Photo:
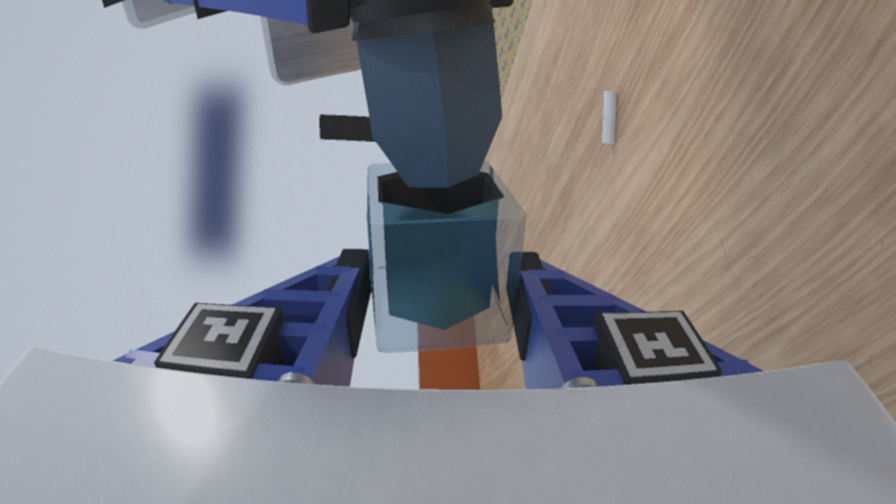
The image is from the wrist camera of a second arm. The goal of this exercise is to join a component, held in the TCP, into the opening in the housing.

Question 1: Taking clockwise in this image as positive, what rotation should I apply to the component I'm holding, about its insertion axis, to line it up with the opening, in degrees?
+2°
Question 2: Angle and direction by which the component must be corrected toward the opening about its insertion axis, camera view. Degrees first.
2° clockwise
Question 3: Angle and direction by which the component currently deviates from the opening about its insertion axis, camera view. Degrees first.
2° counterclockwise
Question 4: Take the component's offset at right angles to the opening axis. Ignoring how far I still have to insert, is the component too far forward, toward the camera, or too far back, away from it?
It's too far forward.
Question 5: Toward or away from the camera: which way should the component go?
Away from the camera
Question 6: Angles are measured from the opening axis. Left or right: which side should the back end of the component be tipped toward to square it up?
Right
